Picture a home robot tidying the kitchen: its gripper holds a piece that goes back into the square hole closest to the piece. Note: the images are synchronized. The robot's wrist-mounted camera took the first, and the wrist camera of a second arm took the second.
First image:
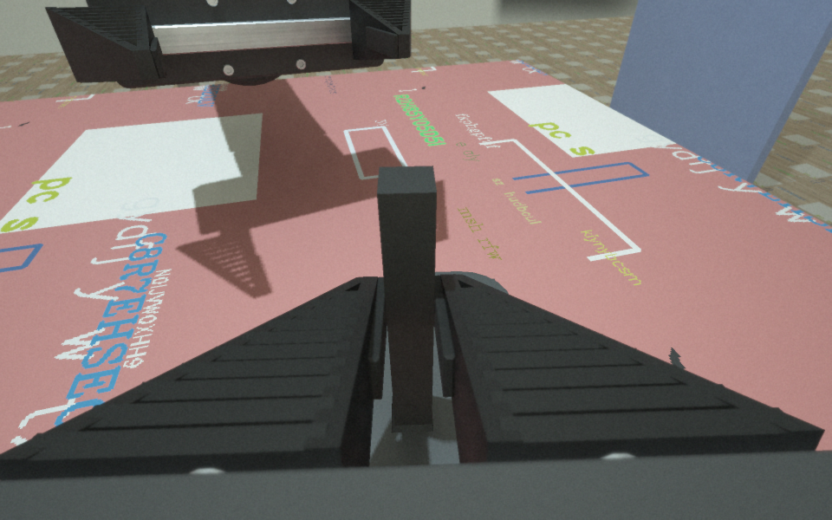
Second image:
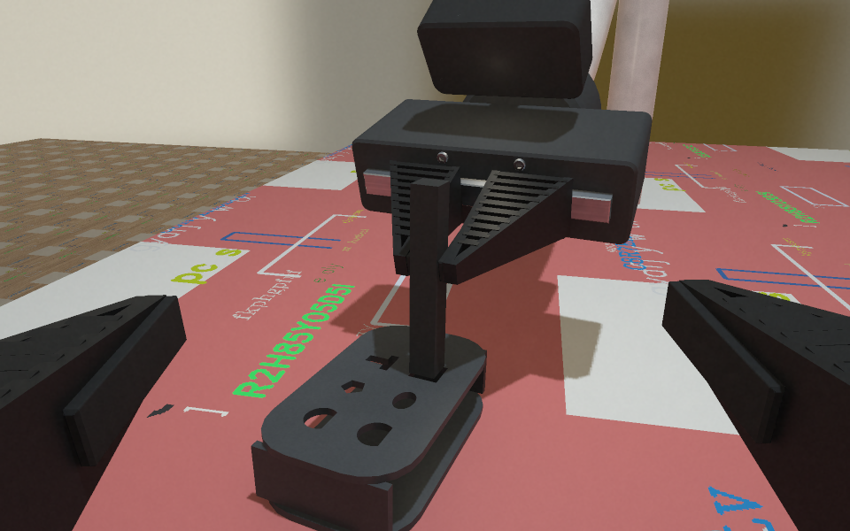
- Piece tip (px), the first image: (412, 408)
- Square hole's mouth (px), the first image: (412, 412)
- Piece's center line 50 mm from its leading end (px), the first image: (409, 275)
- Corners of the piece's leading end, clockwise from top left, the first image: (395, 393), (429, 392), (431, 424), (394, 425)
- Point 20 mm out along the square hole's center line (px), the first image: (410, 369)
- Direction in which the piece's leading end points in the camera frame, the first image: [0.01, 0.78, 0.62]
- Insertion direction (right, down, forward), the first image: [0.01, 0.78, 0.62]
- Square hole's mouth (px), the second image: (428, 372)
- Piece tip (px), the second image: (426, 369)
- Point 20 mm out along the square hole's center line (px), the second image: (429, 325)
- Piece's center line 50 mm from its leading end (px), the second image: (429, 245)
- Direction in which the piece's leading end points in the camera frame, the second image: [-0.02, 0.94, 0.35]
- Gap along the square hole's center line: 1.4 mm
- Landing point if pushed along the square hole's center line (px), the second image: (426, 372)
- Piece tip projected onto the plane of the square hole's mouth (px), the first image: (413, 411)

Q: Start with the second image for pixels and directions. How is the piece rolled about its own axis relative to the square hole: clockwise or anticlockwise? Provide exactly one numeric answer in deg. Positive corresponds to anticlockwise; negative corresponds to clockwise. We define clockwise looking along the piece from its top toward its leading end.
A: 0

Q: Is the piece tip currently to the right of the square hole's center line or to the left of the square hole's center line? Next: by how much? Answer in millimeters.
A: Left, 0.5 mm

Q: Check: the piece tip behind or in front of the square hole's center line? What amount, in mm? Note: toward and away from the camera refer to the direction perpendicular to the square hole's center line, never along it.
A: In front, 0.4 mm

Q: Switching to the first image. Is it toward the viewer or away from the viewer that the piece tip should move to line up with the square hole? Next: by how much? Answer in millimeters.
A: Toward, 0.6 mm
